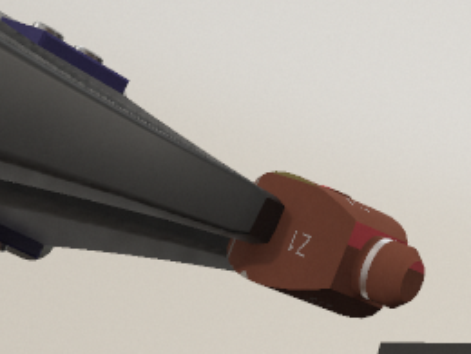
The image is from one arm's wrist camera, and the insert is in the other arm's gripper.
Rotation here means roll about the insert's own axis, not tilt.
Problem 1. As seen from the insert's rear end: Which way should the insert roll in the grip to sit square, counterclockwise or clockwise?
counterclockwise

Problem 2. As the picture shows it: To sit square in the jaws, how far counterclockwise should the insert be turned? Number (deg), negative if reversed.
-6

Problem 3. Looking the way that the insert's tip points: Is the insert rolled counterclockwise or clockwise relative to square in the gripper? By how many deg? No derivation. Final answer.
clockwise, 6°
